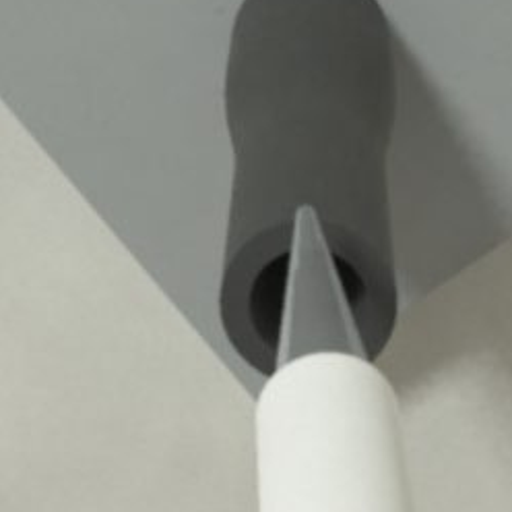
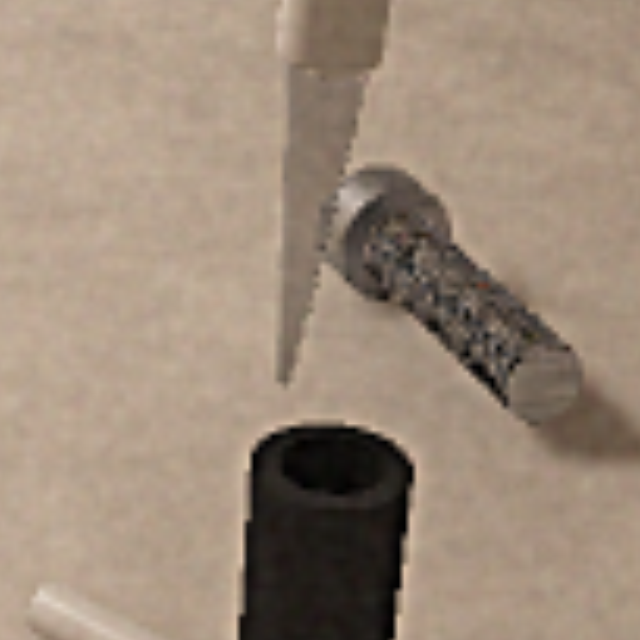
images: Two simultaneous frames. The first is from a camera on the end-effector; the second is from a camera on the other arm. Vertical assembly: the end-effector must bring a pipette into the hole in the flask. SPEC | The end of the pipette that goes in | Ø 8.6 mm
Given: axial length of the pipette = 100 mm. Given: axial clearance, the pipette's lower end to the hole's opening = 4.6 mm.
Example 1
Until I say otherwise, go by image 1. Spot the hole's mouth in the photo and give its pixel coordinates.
(308, 305)
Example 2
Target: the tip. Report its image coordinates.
(305, 213)
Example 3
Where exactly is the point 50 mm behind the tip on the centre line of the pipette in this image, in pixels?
(336, 494)
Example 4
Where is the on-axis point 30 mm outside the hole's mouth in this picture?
(307, 445)
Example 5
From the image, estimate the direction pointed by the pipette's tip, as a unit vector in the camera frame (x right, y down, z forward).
[-0.08, -0.58, 0.81]
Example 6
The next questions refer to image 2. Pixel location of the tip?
(283, 381)
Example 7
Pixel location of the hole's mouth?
(332, 464)
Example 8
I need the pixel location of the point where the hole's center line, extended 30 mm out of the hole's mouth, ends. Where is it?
(353, 210)
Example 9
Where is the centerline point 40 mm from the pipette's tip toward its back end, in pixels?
(330, 42)
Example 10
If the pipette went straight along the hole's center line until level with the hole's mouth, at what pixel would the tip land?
(281, 417)
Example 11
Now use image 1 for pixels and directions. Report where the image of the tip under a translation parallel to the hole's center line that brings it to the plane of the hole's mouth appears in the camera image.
(306, 196)
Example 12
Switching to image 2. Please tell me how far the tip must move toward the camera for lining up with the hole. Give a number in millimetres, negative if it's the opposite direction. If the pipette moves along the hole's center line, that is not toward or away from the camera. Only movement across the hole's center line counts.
9.4
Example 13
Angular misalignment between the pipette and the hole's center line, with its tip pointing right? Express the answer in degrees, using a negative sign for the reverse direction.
-4
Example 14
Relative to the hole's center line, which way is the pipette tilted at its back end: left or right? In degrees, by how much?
Right, 4°
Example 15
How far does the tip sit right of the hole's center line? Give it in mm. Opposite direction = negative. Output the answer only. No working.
-6.0
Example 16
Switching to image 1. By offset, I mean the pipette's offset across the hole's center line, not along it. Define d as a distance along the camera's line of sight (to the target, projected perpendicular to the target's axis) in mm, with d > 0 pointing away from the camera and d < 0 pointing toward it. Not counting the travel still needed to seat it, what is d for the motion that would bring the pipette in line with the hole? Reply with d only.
11.1
